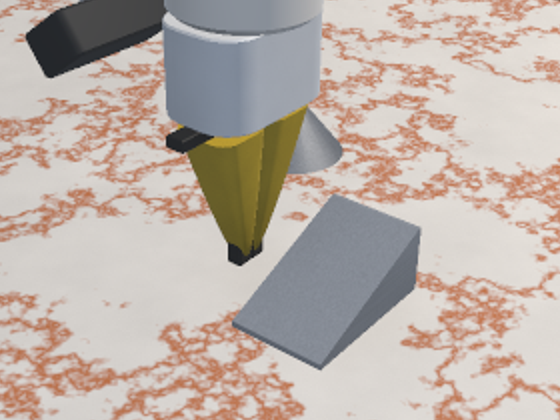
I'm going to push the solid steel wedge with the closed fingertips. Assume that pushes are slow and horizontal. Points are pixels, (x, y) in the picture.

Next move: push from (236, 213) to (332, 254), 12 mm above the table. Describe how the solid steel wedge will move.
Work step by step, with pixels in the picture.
In the picture, it goes mostly right.
The center of mass is at (340, 275).
The push's line passes above the center of mass.
Pushing right, above the center of mass, turns it clockwise.
Answer: It slides, and turns clockwise by about 10° (seen from above).
